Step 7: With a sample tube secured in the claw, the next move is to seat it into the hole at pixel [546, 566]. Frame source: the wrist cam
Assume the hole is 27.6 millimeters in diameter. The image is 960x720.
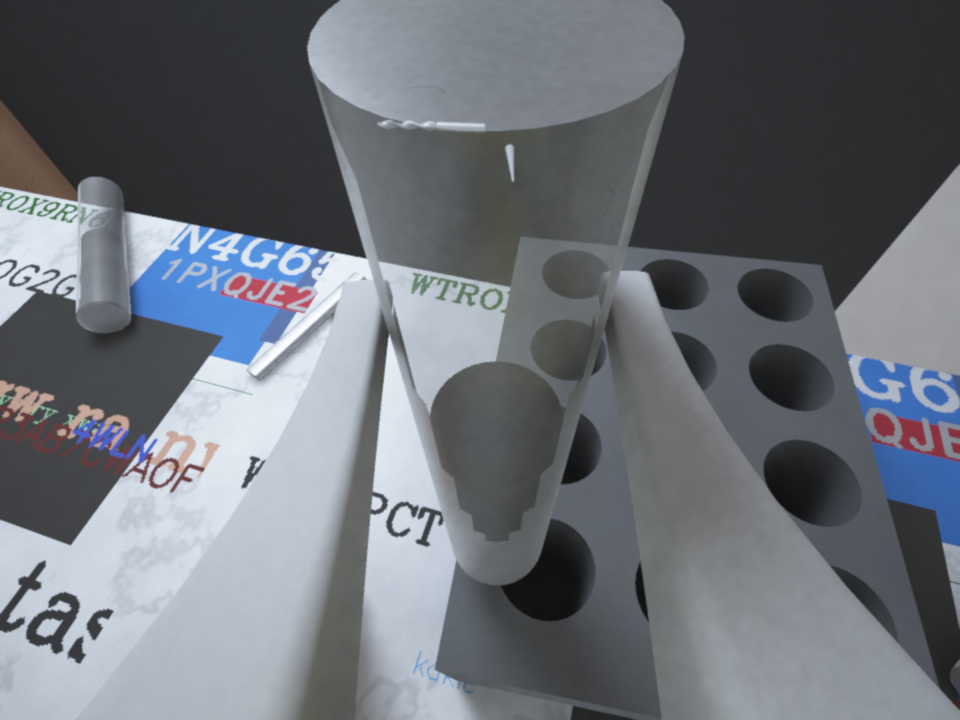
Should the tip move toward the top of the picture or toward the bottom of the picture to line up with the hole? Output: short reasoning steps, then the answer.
Tip at (496, 536), hole at (546, 566)
Gap along the axis ≈ 11.5 mm
Pushed straight in, it lands at (497, 547)
Its miss has a component of 19.3 px toward the top of the picture
Scale that way ≈ 3.67 px/mm
Offset = 19.3 / 3.67 = 5.3 mm
So: Down

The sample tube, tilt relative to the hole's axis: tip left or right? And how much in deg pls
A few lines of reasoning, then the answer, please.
Tip at (496, 536)
50 mm back along its center line: (496, 463)
If it were straight, that would be at (494, 463)
The difference has a component of 2.3 px right
At about 5.33 px/mm, that's 2.3 / 5.33 = 0.4 mm
Its upper end leans asin(0.4 / 50) = 0° that way
So: 0 degrees
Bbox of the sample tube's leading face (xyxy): [456, 496, 537, 580]
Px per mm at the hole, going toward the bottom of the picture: 3.8
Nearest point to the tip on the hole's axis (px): (549, 556)
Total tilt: 0 degrees
